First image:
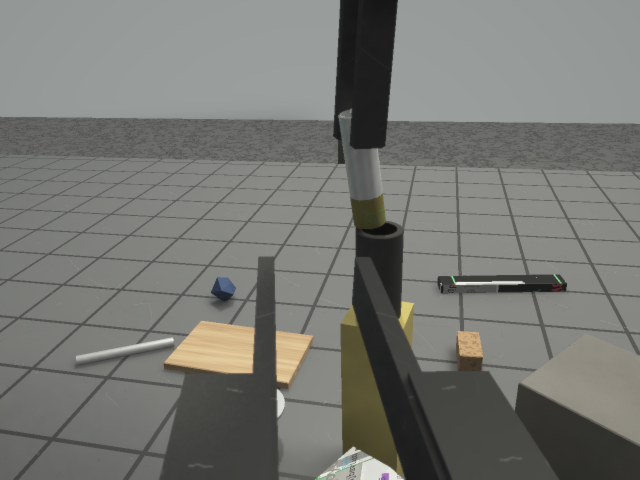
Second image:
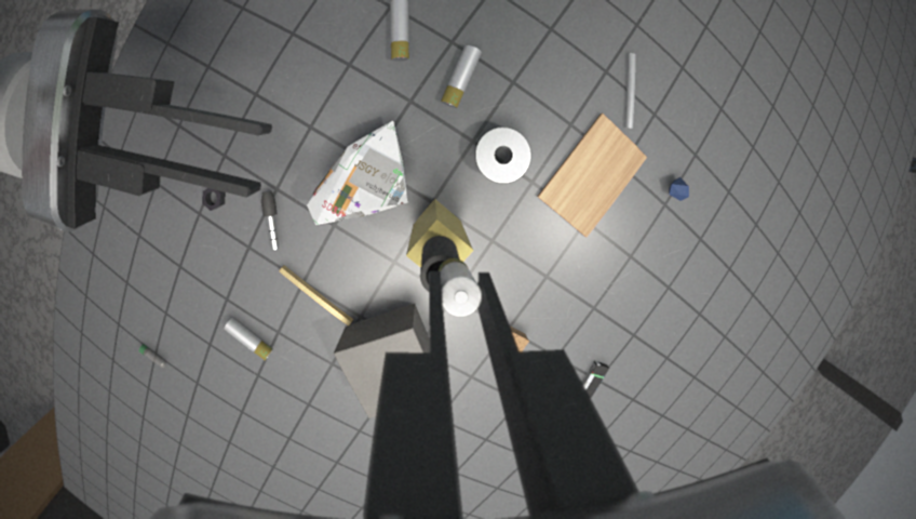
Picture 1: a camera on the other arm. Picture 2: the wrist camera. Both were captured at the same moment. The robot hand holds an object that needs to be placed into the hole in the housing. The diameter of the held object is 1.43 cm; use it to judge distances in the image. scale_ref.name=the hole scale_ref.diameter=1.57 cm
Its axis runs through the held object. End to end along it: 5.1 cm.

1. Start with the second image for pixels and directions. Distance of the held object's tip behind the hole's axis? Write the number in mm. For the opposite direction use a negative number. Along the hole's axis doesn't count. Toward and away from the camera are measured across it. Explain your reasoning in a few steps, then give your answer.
The second image: tip at [454, 272], hole at [441, 276]
The first image: tip at [370, 222], hole at [379, 228]
Let g be the gap along the axis, d the offset away from the second image's camera, and s the offset to the right in the second image
s ≈ 5.9 mm
In the second image it looks -0.9 mm out along the axis: 0.31 g + 0.95 d - 0.05 s = -0.9
In the first image it looks 2.6 mm out along the axis: 0.93 g + 0.21 d + 0.31 s = 2.6
Solving: g = 1.1 mm, d = -1.0 mm
Answer: -1.0
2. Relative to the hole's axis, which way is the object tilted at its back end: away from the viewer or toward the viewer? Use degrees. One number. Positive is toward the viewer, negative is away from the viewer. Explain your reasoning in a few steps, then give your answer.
Tip at [454, 272]
50 mm back along its center line: [461, 296]
If it were straight, that would be at [462, 315]
The difference has a component of 18.1 px toward the viewer
At about 2.6 px/mm, that's 18.1 / 2.6 = 7.0 mm
Its back end leans asin(7.0 / 50) = 8° that way, so its tip points away from the viewer
Answer: 8
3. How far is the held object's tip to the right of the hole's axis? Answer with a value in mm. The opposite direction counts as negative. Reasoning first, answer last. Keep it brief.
Tip at [454, 272], hole at [441, 276]
Gap along the axis ≈ 1.0 mm
Pushed straight in, it lands at [453, 272]
Its miss has a component of 12.4 px to the right
Scale that way ≈ 2.09 px/mm
Offset = 12.4 / 2.09 = 5.9 mm
Answer: 5.9
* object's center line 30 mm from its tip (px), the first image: [361, 158]
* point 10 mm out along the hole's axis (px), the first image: [379, 207]
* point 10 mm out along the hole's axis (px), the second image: [442, 282]
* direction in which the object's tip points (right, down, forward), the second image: [-0.06, -0.14, 0.99]
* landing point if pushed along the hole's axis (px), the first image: [369, 224]
